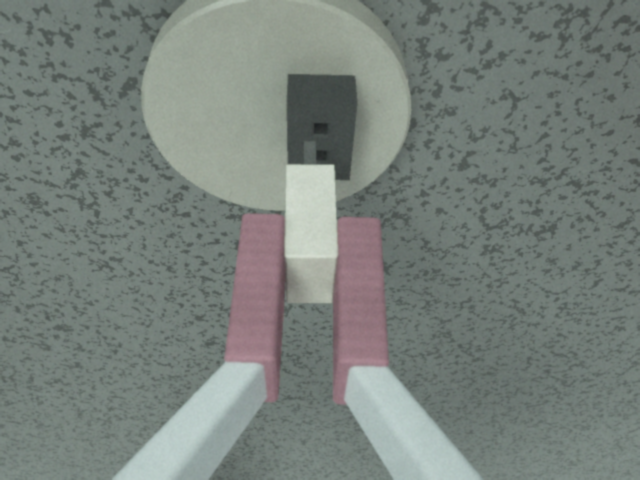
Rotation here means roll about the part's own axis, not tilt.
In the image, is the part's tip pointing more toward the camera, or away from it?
away
